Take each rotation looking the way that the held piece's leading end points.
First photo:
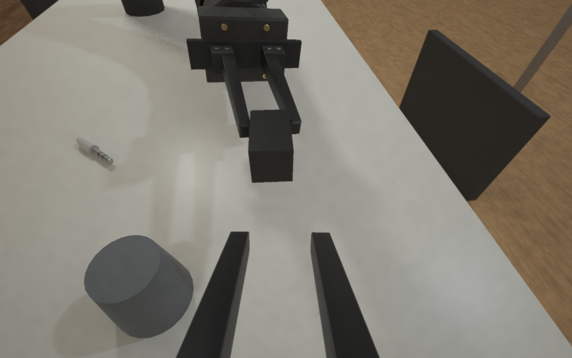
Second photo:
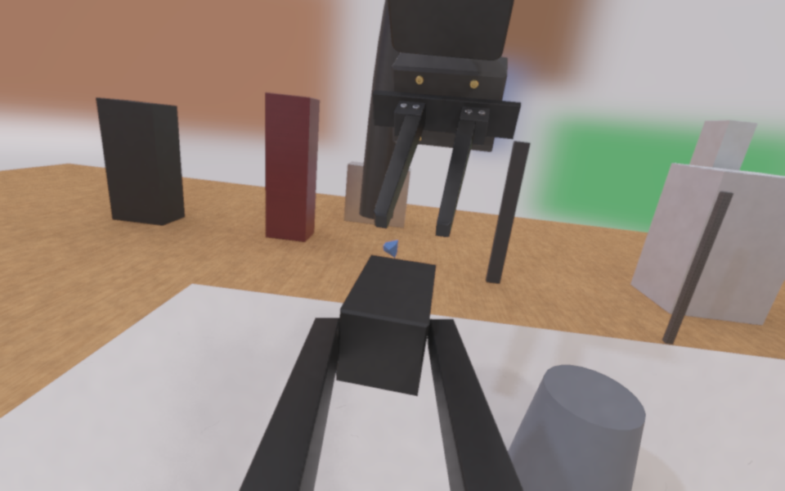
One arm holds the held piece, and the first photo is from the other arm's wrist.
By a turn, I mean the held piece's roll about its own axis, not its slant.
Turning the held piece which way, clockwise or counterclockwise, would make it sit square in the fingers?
Counterclockwise
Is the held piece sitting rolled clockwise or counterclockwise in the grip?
Clockwise
